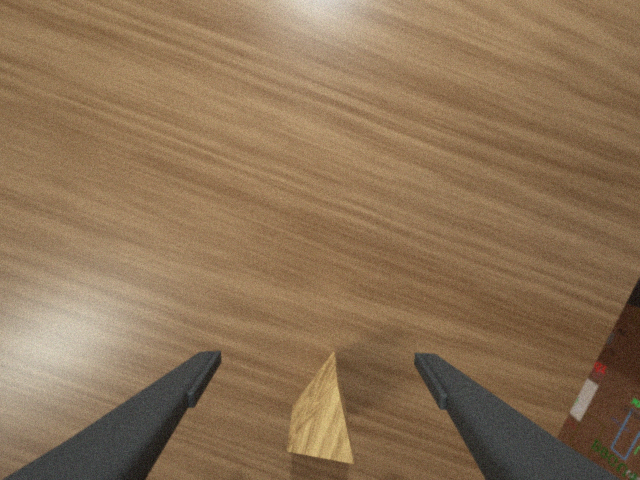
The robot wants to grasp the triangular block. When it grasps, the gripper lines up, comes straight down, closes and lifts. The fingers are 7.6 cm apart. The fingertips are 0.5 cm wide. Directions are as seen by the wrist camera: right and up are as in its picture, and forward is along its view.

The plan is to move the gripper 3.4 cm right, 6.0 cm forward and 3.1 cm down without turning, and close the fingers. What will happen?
A finger catches its edge, and pushes it aside.

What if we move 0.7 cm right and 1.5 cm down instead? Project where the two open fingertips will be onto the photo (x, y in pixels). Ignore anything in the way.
[239, 394] and [432, 396]

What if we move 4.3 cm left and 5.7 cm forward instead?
[178, 319] and [310, 320]

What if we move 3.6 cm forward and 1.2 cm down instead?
[243, 353] and [392, 354]

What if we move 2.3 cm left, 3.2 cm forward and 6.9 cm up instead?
[195, 192] and [348, 194]
